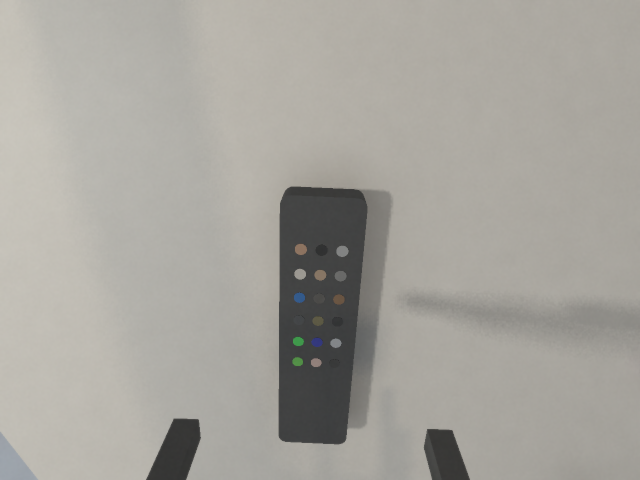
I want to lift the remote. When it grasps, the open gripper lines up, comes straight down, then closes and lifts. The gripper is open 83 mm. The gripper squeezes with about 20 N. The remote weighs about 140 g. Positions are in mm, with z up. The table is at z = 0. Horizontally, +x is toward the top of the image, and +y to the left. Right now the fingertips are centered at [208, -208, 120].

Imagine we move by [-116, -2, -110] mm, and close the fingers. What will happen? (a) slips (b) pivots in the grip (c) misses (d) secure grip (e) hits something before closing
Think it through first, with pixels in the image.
Open fingertips: [264, 423] and [377, 428]
Their height above the table: 10 mm
Way in: clear.
The fingers overlap it by 9 mm from their tips.
Width at the pads: 48 mm
Once gripped, the pads press on it head-on.
Weight: about 140 g
Center of mass: [317, 327], 85 mm horizontally from the middle of where it's gripped
The pads can hold that.
Answer: d

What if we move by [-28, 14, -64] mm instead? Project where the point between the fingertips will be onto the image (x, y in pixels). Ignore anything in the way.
[292, 371]

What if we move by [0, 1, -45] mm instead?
[313, 353]

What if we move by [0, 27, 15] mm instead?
[229, 466]
